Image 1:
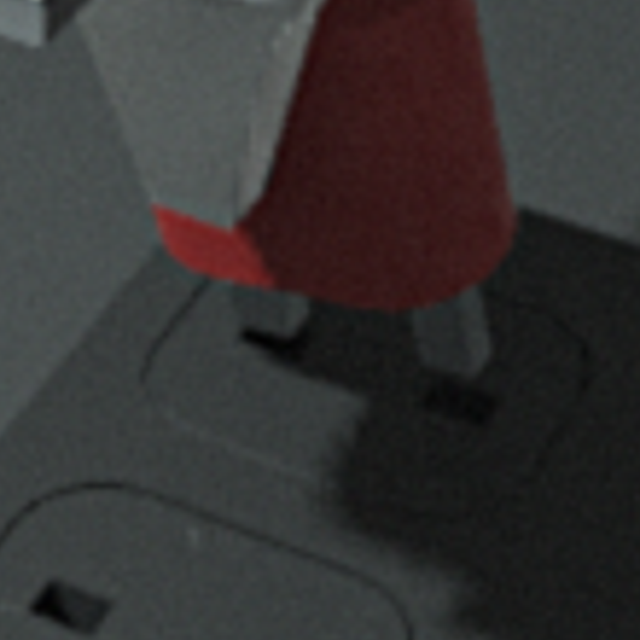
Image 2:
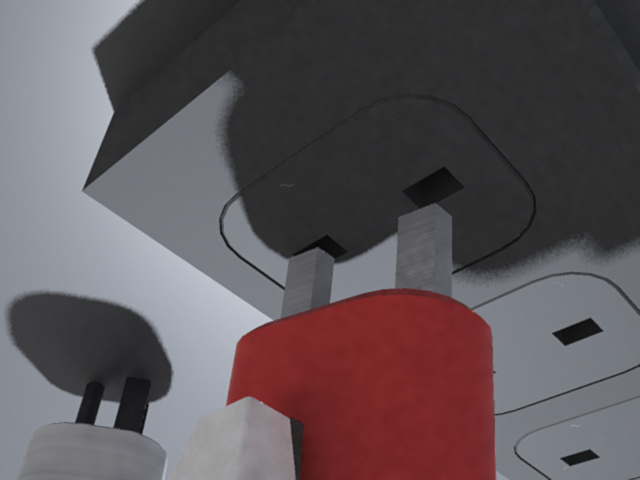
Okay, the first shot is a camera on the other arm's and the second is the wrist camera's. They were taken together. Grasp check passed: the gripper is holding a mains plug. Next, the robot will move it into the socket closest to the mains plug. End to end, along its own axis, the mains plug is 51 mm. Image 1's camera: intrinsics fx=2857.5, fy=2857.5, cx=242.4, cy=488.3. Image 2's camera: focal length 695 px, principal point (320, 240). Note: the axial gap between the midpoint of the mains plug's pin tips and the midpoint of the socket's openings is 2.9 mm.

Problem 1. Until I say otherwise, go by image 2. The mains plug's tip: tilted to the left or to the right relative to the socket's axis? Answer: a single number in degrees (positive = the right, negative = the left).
+4
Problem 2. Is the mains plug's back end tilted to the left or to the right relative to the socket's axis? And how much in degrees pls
4 degrees left
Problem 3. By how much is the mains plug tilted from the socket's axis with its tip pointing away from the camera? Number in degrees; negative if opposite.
-12
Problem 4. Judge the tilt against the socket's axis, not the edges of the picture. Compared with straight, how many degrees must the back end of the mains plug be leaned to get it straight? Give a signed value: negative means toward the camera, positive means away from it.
-12°
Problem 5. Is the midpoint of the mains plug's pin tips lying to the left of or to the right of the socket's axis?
Left
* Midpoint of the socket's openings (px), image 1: (368, 368)
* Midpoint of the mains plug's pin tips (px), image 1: (364, 341)
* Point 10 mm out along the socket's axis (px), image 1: (372, 300)
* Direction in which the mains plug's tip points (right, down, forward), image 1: [0.21, 0.67, 0.72]
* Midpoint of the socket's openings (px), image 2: (373, 222)
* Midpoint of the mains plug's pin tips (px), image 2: (364, 236)
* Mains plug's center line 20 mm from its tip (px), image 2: (354, 361)
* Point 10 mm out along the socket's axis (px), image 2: (374, 272)
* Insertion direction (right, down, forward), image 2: [0.04, -0.73, 0.69]
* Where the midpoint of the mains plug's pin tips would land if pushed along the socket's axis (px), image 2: (364, 222)
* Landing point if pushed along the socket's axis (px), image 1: (363, 360)
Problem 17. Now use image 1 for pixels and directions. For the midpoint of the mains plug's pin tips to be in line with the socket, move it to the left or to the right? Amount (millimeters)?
0.6 mm right
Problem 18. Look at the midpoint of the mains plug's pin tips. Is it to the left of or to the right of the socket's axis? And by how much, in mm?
0.6 mm left
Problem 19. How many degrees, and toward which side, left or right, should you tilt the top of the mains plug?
13 degrees, right
